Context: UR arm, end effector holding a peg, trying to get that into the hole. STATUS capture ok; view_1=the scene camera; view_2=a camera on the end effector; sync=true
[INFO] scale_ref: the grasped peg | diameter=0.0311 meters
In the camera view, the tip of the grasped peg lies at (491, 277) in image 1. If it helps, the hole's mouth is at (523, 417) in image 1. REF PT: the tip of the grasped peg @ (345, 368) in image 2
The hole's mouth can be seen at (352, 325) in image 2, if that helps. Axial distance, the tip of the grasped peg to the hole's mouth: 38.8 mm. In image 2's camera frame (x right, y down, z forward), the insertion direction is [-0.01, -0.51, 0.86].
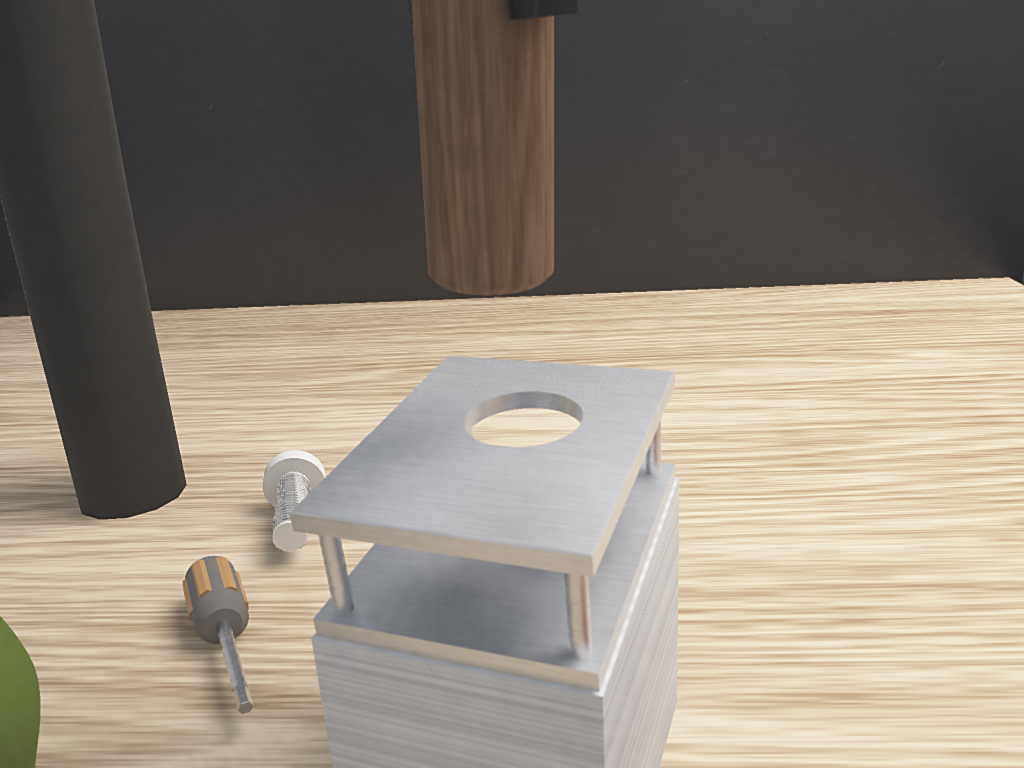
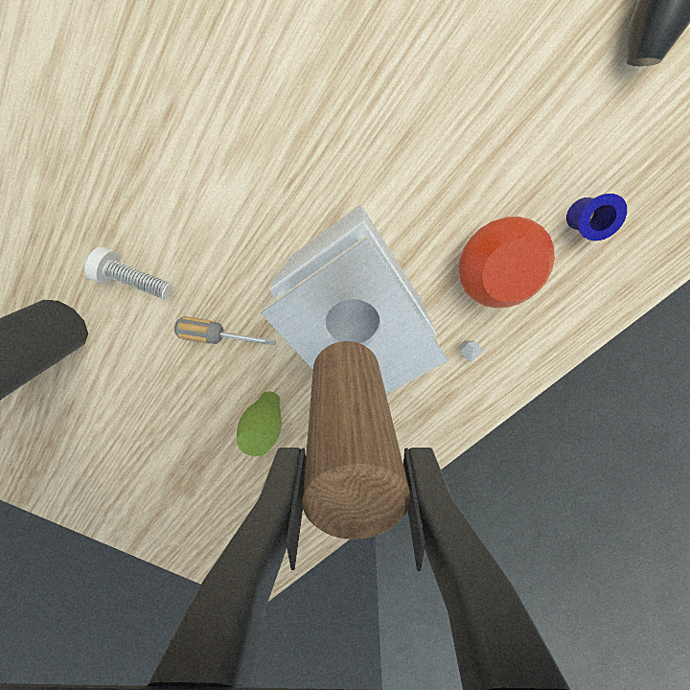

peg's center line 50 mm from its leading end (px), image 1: (484, 64)
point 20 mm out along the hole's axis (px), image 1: (517, 348)
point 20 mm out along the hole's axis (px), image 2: (353, 342)
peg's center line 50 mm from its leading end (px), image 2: (351, 443)
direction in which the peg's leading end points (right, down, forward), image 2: [-0.04, -0.46, 0.89]
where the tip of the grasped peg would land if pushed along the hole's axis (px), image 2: (345, 329)
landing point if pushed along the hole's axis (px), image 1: (504, 416)
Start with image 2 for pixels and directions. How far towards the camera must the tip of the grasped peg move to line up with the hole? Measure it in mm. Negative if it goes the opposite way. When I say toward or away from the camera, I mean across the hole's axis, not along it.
2.9
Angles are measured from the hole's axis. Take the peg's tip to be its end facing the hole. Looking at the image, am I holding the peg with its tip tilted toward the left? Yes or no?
Yes
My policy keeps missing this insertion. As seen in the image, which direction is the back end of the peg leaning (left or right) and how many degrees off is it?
Right, 2 degrees
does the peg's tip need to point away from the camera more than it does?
no
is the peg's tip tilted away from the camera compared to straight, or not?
yes
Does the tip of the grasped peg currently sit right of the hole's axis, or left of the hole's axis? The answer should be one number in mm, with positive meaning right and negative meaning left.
-4.4
